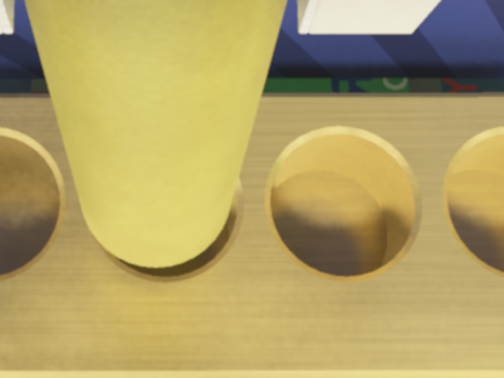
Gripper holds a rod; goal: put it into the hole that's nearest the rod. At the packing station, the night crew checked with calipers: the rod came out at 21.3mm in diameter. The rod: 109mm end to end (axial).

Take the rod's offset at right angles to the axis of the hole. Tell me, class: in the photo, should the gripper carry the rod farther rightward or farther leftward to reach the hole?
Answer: It should carry it farther rightward.

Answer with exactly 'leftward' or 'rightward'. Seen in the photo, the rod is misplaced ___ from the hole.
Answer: leftward
